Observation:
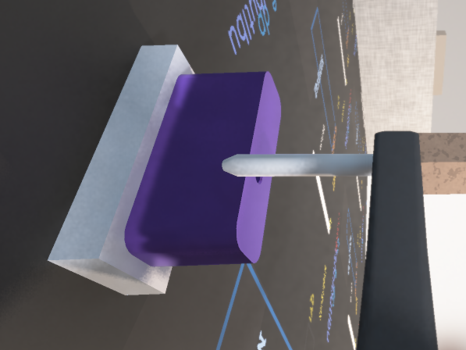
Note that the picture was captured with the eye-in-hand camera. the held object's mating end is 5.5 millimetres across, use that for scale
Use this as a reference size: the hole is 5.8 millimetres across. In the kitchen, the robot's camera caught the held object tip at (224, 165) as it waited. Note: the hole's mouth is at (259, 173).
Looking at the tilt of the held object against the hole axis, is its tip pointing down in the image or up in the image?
Up

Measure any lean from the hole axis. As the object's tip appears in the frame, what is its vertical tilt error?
Tip tilted up

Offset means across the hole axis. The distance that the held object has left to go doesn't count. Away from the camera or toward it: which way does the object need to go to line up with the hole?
away

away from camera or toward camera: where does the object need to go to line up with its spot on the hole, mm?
away from camera, 28.2 mm

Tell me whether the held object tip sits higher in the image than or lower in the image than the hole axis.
Higher

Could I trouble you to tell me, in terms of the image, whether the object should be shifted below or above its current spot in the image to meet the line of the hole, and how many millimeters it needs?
Below, 2.6 mm
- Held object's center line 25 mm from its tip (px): (325, 165)
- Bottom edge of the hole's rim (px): (259, 182)
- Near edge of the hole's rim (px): (255, 173)
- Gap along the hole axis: 1.1 mm
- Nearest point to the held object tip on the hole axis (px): (262, 173)
